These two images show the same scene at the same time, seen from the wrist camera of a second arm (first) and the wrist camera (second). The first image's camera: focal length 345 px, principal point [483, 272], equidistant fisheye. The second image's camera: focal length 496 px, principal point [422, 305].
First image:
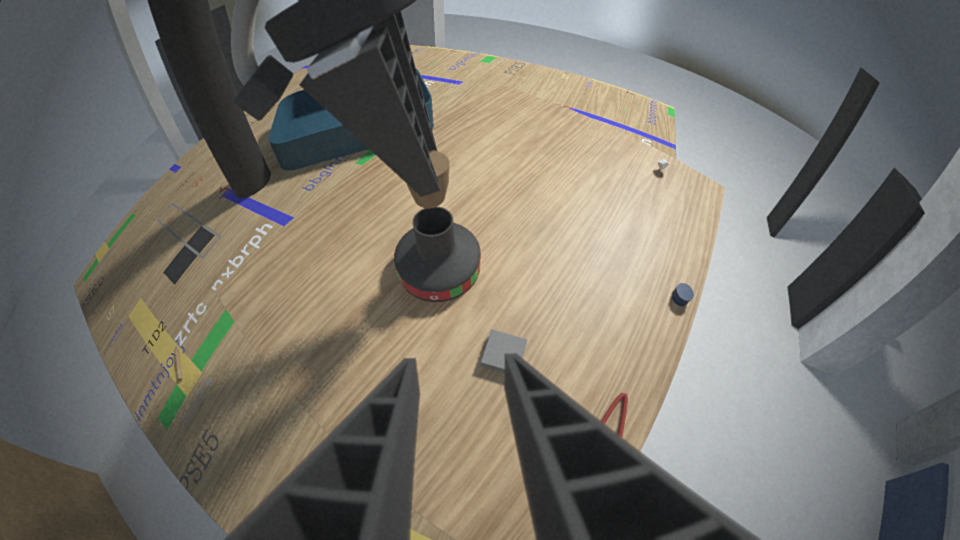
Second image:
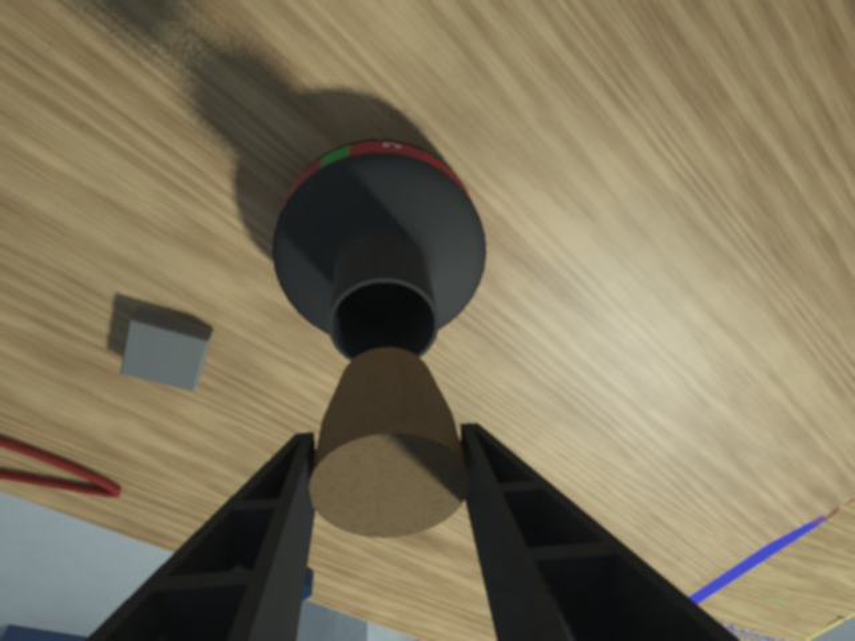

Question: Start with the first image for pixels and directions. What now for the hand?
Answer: It's lined up and straight, so guide it straight in.
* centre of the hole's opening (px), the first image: [432, 220]
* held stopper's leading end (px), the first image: [429, 197]
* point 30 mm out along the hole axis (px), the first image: [429, 194]
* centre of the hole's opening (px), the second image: [384, 326]
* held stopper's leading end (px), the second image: [386, 384]
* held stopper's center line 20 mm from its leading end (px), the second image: [388, 442]
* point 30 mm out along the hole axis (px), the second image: [386, 393]
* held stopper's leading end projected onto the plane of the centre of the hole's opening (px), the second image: [384, 326]
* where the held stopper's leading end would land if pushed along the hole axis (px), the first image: [432, 220]
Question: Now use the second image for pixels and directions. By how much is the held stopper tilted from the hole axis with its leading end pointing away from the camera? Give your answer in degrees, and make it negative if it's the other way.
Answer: 0.0
